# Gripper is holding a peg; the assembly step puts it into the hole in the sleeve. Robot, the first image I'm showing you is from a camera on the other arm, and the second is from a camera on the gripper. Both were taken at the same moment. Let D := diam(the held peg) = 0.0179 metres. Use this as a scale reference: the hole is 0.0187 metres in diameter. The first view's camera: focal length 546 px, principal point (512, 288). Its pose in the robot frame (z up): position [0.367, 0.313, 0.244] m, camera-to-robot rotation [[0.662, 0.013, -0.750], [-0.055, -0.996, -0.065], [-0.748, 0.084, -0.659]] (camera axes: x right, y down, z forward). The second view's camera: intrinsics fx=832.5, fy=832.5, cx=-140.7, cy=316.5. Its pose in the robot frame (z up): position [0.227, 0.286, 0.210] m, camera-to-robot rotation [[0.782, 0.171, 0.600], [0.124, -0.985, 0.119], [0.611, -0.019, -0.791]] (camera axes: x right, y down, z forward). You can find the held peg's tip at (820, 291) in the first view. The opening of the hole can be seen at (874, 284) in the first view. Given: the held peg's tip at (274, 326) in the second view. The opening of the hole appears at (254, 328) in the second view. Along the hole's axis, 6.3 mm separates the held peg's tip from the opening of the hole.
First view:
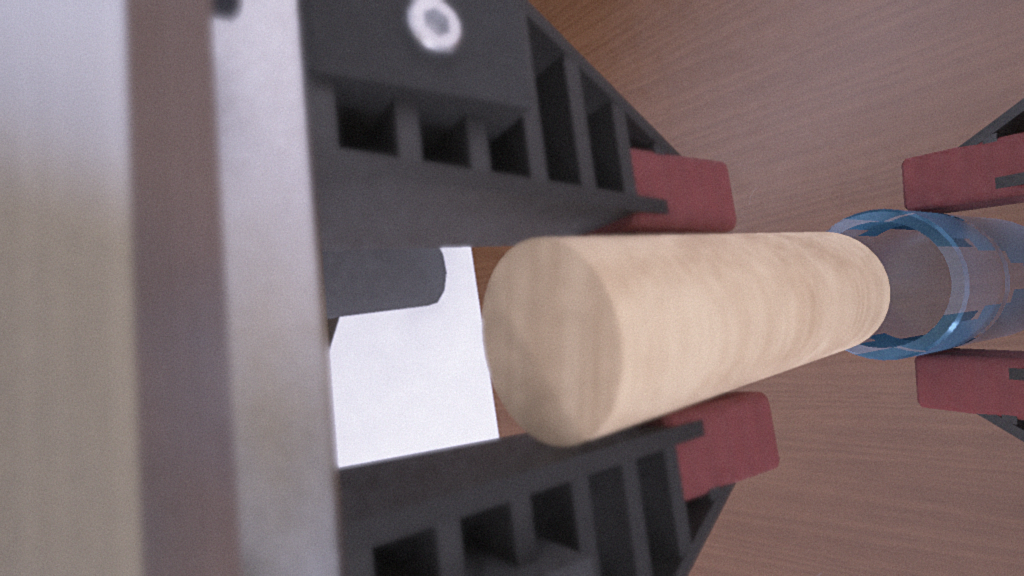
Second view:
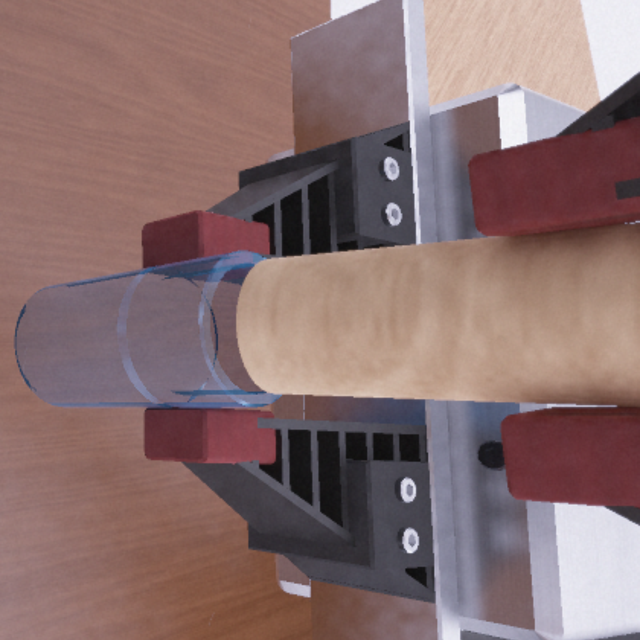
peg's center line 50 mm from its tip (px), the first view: (587, 333)
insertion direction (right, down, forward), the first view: [0.85, -0.03, 0.53]
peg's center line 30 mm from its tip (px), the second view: (558, 317)
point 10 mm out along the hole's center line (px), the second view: (322, 322)
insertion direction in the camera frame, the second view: [-0.48, 0.09, 0.87]
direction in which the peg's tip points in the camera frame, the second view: [-0.57, 0.04, 0.82]
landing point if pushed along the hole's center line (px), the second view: (232, 329)
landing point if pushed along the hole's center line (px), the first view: (842, 290)
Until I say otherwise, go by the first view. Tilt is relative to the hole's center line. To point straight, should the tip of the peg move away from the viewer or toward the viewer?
toward
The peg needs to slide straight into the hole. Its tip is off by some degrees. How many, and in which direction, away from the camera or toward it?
6 degrees, away from the camera.
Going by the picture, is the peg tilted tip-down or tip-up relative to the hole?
tip-up
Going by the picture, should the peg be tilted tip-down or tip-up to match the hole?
tip-down
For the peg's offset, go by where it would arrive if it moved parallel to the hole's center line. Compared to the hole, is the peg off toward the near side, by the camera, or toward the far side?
Toward the far side, 4.7 mm.
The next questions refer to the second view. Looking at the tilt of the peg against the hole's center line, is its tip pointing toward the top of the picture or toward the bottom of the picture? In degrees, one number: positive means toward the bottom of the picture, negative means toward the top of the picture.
-3
